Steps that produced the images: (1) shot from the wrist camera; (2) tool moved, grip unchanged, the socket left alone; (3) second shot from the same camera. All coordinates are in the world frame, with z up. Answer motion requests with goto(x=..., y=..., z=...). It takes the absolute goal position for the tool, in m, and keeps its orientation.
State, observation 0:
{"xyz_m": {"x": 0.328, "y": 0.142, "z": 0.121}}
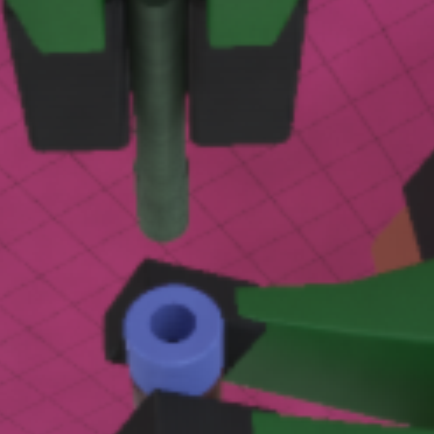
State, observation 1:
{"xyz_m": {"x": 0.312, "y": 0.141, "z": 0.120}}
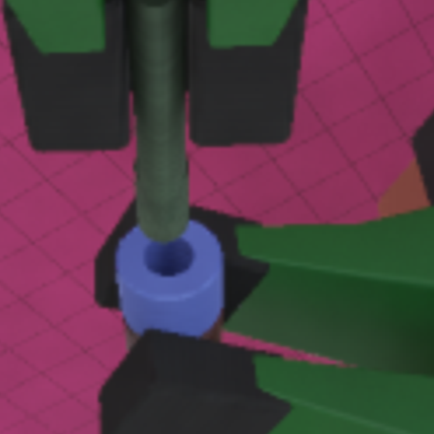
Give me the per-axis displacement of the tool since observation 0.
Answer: {"x": -0.016, "y": -0.001, "z": -0.001}
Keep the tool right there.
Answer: goto(x=0.312, y=0.141, z=0.120)
